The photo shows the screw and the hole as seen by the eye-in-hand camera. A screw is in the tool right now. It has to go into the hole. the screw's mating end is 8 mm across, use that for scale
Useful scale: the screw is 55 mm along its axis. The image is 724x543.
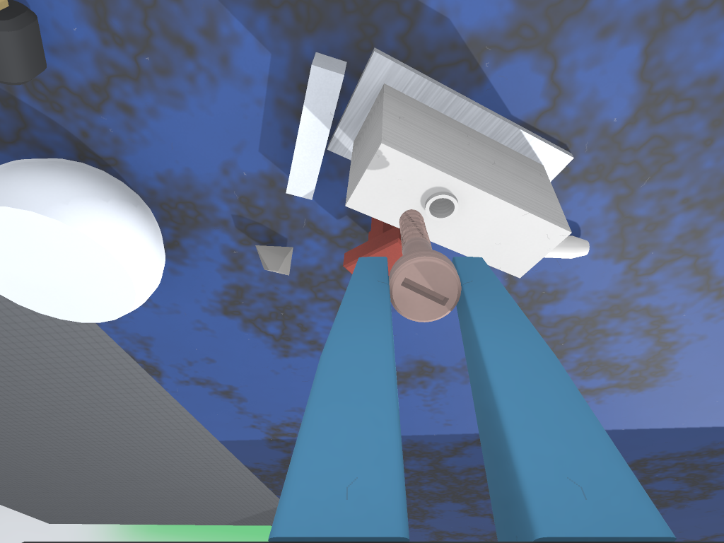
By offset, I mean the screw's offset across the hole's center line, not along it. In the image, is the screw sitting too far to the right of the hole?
No
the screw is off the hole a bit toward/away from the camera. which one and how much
toward, 3.5 mm
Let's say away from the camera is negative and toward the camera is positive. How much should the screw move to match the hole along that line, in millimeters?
-3.5 mm
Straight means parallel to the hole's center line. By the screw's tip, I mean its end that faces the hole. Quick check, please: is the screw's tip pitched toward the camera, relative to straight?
No
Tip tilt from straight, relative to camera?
24° away from the camera.
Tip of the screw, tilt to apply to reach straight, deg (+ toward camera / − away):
24°
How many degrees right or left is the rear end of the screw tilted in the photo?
4° right.
